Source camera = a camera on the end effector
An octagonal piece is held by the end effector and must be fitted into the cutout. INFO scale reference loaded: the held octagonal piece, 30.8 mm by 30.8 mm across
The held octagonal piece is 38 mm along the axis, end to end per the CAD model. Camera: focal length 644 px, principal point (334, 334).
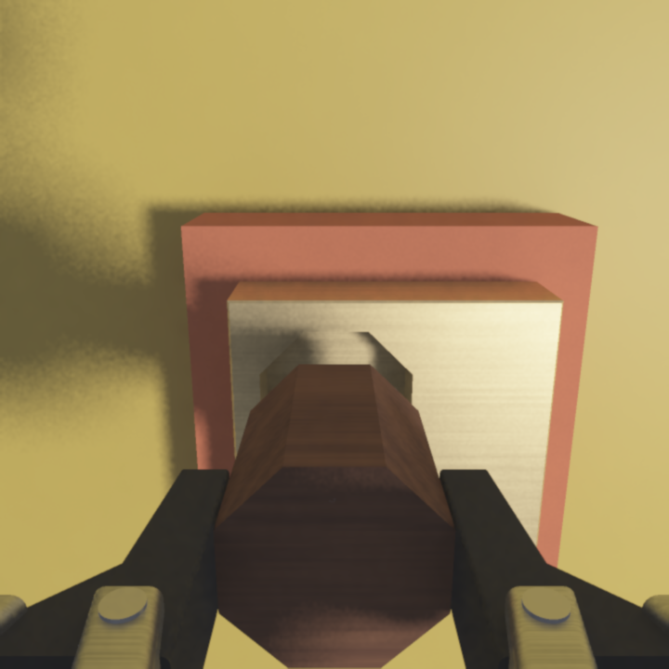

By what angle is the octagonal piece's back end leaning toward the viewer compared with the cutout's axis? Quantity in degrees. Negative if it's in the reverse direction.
0
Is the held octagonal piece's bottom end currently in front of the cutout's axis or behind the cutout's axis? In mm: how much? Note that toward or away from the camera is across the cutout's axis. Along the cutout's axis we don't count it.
0.0 mm
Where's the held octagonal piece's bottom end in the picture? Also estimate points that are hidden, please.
(334, 442)
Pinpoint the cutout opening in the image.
(336, 404)
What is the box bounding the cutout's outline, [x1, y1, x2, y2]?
[259, 331, 412, 471]
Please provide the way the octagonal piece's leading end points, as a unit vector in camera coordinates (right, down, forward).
[0.00, -0.29, 0.96]
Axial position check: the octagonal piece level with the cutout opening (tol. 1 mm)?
No
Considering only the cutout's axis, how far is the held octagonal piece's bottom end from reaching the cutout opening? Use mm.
17.9 mm
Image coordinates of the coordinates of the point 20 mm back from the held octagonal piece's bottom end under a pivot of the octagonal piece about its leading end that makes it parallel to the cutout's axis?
(334, 500)
